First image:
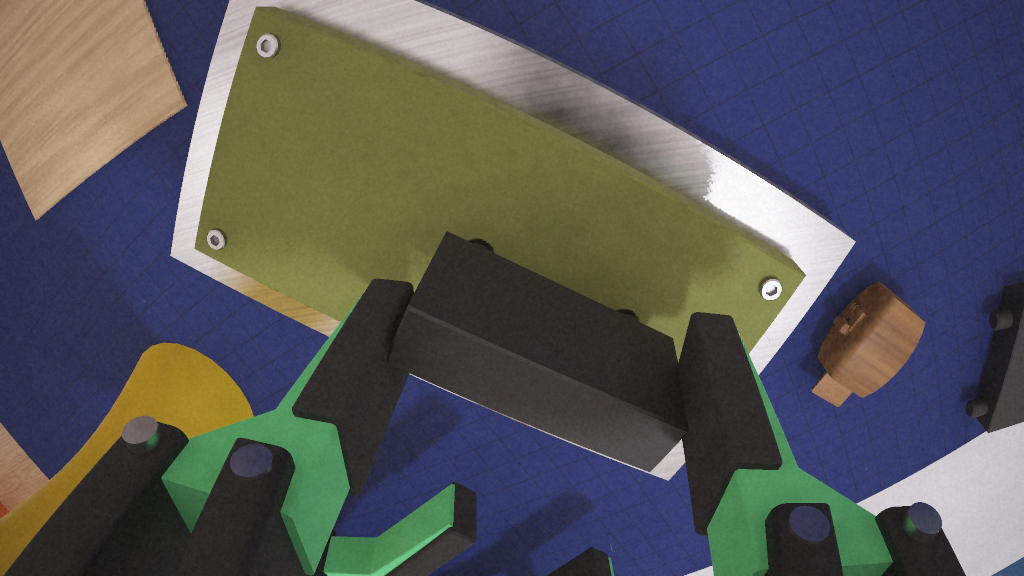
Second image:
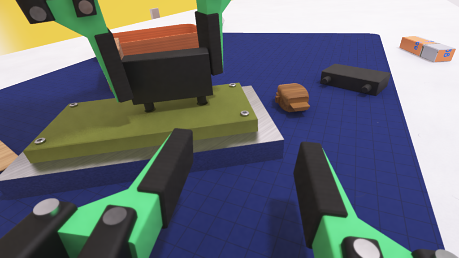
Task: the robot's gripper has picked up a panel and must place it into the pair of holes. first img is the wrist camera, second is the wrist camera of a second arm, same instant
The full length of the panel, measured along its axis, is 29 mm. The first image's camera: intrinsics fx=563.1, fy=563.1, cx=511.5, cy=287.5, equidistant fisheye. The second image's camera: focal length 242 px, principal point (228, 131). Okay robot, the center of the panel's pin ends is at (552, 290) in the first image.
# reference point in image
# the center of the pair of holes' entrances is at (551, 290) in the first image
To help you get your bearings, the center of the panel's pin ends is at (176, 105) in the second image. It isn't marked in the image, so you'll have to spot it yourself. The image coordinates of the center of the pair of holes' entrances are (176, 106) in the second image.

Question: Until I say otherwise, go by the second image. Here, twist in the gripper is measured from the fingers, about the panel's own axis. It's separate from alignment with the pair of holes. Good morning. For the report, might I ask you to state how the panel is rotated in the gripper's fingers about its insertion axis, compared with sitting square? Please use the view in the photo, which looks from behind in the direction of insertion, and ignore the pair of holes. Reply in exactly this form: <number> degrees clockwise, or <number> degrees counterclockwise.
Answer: 22 degrees clockwise
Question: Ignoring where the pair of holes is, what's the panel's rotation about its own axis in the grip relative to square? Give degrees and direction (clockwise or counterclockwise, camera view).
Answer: 22° clockwise
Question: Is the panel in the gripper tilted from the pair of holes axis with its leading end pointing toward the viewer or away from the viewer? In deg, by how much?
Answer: 4° away
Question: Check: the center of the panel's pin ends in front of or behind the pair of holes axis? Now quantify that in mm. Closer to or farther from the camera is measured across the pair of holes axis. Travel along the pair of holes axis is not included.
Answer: 0 mm
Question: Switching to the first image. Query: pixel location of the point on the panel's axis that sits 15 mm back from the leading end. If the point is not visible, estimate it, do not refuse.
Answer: (547, 339)
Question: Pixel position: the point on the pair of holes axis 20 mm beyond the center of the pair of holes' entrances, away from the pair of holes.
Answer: (548, 350)
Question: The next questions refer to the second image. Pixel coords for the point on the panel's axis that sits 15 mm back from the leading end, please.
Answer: (171, 81)
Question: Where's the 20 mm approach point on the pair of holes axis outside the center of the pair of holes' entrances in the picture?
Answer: (169, 72)
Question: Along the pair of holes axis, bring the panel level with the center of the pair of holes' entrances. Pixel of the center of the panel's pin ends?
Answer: (176, 106)
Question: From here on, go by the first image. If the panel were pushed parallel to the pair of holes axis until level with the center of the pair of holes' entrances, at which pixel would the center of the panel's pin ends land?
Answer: (552, 289)
